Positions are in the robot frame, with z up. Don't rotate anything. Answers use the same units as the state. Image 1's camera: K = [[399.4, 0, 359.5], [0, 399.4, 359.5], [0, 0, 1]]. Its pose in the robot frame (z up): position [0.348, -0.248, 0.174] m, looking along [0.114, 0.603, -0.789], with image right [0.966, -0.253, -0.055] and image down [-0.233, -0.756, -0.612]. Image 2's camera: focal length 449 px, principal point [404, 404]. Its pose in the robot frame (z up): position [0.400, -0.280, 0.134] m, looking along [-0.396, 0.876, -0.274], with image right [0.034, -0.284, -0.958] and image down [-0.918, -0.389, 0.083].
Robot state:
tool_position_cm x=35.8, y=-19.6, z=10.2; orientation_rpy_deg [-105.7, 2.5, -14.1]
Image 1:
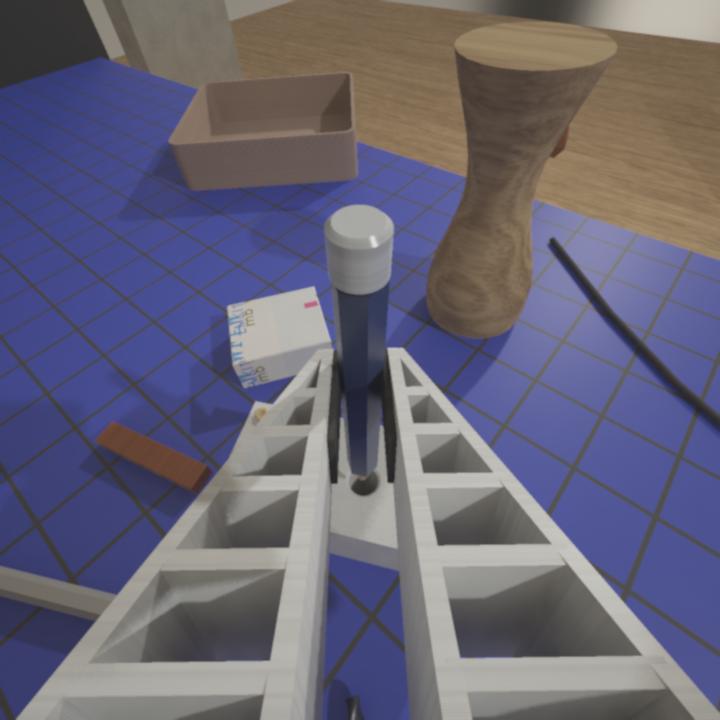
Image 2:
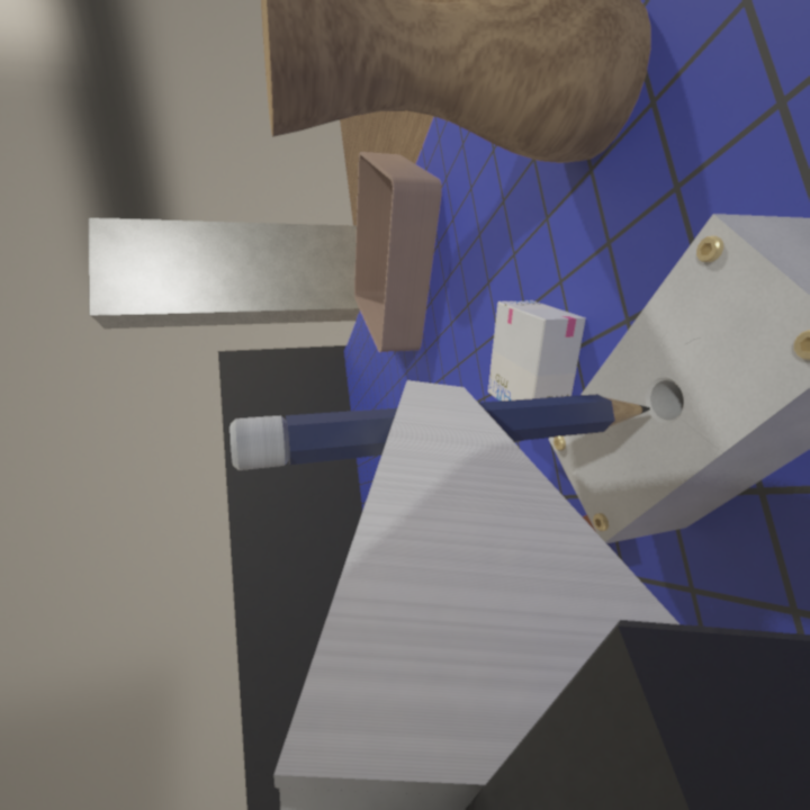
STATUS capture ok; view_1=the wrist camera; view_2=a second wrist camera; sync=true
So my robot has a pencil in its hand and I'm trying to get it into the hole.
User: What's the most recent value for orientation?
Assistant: [-105.7, 2.5, -14.1]
